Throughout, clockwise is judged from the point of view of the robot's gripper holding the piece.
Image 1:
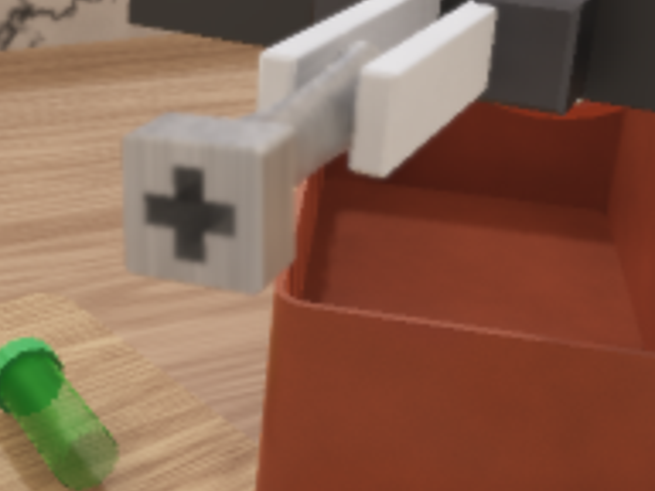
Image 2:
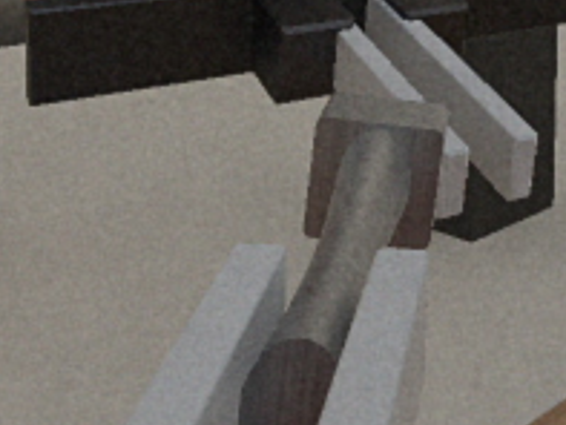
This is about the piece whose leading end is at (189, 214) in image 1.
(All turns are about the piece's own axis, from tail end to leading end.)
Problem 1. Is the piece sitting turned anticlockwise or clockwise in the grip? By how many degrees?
clockwise, 5°
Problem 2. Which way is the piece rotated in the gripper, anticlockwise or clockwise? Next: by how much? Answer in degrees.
clockwise, 5°
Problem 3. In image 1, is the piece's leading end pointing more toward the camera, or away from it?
toward
